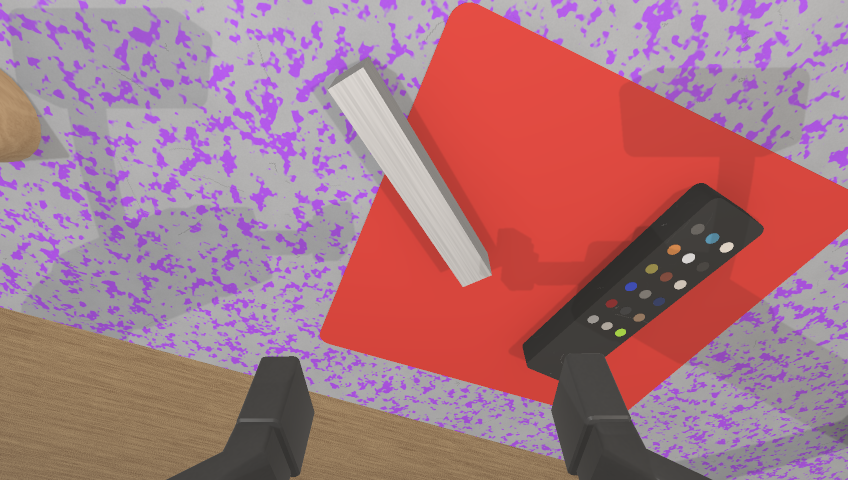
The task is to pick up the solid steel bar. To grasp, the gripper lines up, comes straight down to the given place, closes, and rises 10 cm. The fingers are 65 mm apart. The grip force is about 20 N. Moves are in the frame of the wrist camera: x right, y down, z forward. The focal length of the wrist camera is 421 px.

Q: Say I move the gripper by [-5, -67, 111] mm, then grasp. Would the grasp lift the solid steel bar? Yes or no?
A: Yes
